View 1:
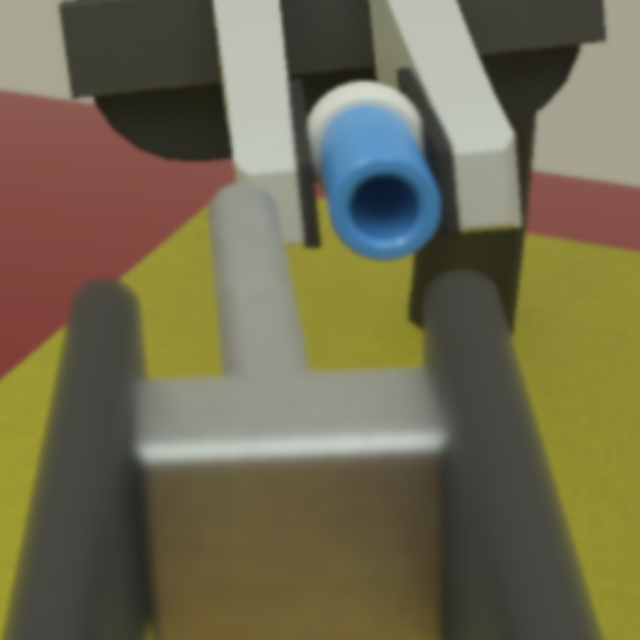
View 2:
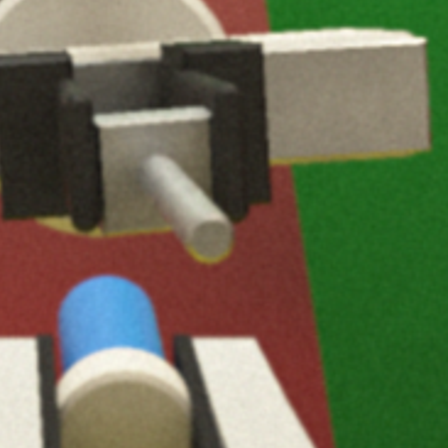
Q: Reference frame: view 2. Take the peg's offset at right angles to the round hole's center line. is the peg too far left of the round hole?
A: no
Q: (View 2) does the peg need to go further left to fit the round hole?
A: yes
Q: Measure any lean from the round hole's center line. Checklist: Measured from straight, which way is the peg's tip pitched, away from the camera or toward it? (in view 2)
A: The tip is pitched 7° toward the camera.
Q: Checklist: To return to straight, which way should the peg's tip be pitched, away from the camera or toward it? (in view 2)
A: The tip should be pitched 7° away from the camera.
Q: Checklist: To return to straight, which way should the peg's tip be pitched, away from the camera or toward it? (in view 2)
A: The tip should be pitched 7° away from the camera.
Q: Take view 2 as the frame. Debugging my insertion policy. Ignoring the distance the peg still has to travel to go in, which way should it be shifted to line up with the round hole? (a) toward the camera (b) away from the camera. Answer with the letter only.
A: b
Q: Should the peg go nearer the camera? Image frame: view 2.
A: No
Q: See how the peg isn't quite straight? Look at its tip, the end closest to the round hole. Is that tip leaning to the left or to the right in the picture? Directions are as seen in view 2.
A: Right
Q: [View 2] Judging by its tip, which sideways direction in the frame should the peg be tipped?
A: Left
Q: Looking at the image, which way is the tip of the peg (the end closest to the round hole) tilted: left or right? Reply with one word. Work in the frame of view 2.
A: right
